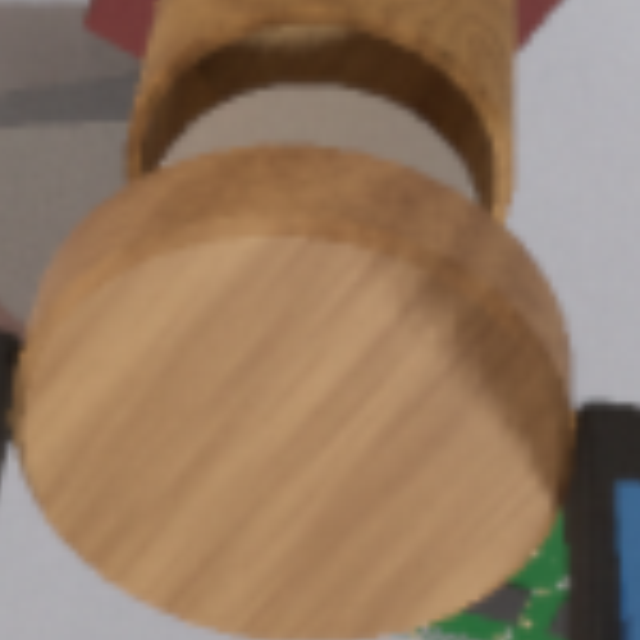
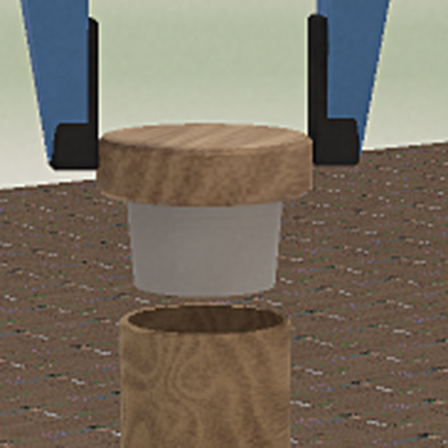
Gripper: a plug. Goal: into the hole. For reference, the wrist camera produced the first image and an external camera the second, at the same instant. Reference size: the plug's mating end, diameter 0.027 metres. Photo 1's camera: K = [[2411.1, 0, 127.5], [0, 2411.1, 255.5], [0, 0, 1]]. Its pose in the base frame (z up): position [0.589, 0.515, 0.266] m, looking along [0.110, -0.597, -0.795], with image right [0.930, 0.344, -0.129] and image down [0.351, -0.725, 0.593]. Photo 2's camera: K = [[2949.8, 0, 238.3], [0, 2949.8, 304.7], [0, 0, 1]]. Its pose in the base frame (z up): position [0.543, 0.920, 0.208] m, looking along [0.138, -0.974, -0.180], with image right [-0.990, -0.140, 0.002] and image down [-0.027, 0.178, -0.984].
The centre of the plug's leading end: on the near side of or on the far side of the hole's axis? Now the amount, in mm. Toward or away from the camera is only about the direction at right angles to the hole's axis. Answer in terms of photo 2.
0 mm
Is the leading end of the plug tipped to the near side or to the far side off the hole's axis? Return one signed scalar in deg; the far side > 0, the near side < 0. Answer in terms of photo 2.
0
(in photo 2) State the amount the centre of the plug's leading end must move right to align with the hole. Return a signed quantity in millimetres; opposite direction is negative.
0
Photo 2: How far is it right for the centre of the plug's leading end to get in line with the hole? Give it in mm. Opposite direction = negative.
0
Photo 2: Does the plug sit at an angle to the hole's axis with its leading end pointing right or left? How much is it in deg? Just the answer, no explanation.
0°
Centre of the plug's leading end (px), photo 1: (313, 223)
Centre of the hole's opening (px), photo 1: (317, 178)
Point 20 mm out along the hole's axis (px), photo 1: (298, 338)
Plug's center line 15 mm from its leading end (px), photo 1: (299, 347)
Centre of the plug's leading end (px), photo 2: (204, 284)
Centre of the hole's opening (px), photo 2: (205, 319)
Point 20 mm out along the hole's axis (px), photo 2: (205, 207)
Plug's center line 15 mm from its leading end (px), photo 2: (204, 200)
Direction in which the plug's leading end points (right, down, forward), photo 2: [0.00, 0.98, 0.18]
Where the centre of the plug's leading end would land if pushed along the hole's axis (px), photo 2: (204, 319)
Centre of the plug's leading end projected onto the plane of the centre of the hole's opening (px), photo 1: (319, 176)
